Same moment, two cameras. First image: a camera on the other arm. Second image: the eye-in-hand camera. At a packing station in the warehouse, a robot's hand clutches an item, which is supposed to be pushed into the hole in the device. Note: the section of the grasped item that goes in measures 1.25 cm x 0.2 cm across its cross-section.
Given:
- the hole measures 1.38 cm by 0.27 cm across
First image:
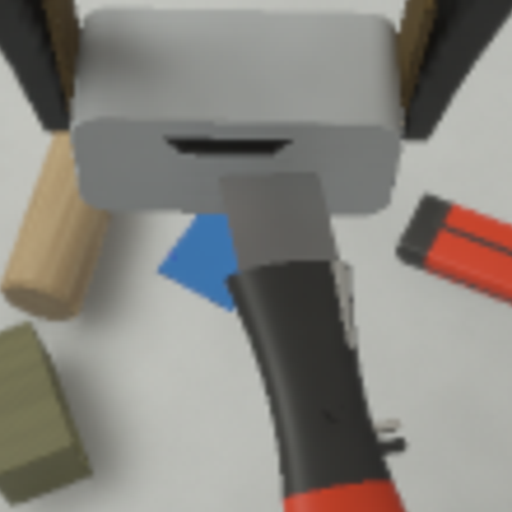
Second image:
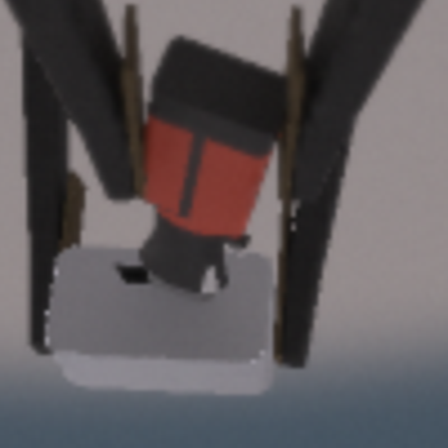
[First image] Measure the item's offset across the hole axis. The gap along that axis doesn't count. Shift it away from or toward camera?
Toward
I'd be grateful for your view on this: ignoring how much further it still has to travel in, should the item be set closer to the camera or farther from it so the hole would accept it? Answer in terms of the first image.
closer
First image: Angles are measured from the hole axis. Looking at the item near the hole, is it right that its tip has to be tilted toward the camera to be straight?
No
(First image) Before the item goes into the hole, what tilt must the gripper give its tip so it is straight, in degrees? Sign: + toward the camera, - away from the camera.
-7°
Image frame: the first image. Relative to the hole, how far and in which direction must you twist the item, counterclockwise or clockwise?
Twist it 16° counterclockwise.
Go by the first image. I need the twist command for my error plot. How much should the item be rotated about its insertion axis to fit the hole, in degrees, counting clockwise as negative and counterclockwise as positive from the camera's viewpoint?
16°
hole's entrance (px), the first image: (227, 147)
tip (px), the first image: (265, 177)
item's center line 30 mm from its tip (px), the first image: (323, 421)
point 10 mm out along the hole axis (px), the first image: (225, 222)
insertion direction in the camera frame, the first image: [0.02, -0.82, 0.57]
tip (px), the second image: (178, 289)
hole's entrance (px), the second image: (155, 275)
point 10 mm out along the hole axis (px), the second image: (146, 250)
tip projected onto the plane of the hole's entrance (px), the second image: (179, 293)
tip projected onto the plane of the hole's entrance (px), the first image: (266, 163)
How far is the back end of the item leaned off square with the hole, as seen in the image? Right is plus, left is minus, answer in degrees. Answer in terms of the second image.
9°
